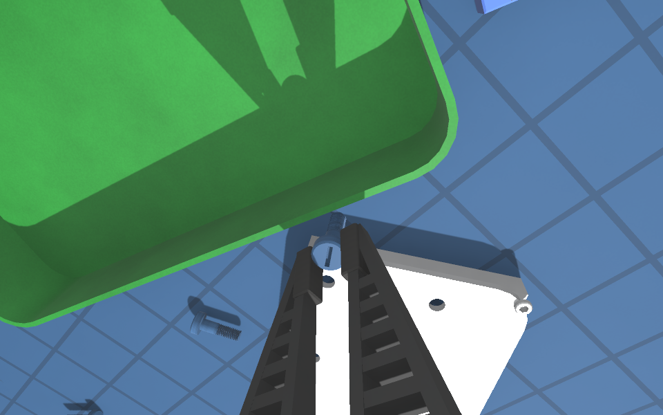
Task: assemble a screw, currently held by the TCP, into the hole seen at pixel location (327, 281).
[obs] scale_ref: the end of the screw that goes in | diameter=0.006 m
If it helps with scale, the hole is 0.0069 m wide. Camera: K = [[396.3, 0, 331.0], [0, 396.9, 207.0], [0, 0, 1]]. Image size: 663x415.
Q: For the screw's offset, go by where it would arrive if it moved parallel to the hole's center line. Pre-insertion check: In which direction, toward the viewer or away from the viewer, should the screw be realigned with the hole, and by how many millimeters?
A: Away from the viewer, 36.4 mm
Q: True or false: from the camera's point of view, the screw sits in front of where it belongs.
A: True
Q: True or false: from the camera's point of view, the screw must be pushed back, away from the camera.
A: True
